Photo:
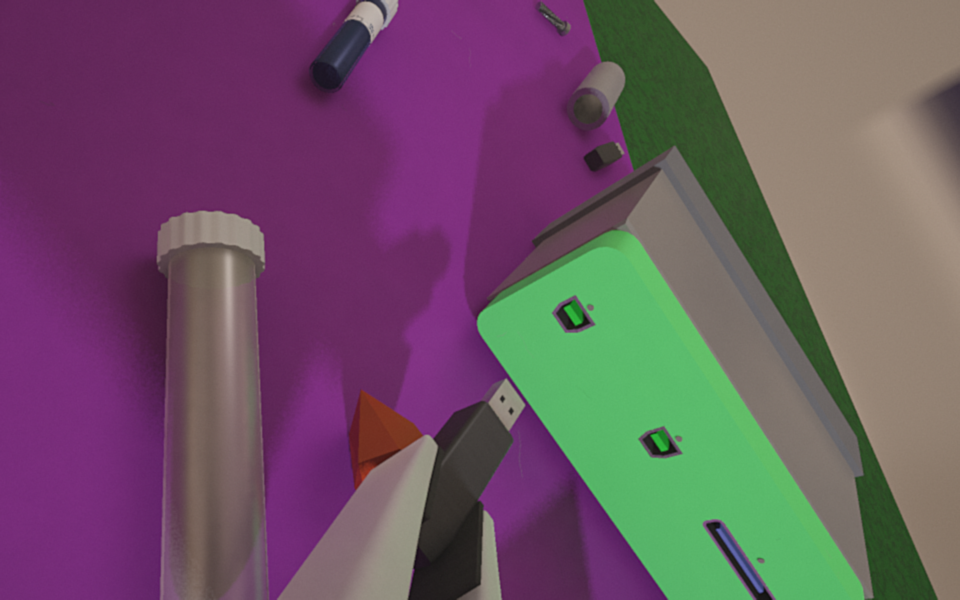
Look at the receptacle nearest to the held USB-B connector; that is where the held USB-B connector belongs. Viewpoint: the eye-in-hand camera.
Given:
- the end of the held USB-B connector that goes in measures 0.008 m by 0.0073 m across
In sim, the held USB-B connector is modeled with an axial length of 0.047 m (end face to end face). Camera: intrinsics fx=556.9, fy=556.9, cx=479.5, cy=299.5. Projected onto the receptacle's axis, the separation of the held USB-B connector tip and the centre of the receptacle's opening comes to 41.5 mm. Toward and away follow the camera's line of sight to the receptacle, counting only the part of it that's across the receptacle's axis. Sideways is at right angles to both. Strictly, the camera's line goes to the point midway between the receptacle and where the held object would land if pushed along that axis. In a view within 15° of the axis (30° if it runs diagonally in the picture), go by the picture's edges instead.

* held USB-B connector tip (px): (504, 395)
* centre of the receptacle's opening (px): (571, 316)
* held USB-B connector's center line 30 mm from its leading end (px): (445, 481)
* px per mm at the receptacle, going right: 3.4
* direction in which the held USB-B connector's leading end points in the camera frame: [0.43, -0.42, 0.80]
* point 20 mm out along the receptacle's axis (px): (549, 350)
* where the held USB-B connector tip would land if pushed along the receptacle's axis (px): (559, 318)
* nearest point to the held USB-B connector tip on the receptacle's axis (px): (519, 395)
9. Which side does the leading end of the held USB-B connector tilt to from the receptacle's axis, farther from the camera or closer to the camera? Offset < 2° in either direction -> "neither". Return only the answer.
neither
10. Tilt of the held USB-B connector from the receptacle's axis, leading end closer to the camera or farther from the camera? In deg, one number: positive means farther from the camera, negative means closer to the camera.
0
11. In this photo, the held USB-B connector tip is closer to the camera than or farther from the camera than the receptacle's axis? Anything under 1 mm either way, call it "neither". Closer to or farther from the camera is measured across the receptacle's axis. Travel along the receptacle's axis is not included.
farther
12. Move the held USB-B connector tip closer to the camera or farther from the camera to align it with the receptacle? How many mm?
closer, 3.0 mm
